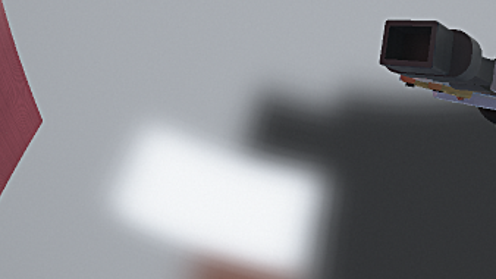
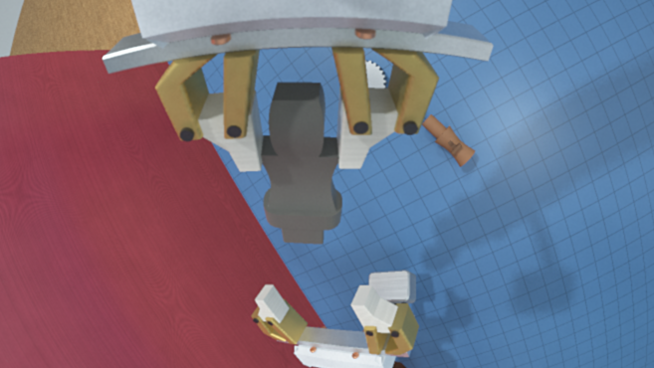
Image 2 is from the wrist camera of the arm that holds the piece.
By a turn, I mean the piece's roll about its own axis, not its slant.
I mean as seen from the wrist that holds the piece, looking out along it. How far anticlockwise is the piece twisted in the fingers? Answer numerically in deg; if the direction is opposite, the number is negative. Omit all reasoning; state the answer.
-5
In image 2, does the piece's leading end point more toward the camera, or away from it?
away
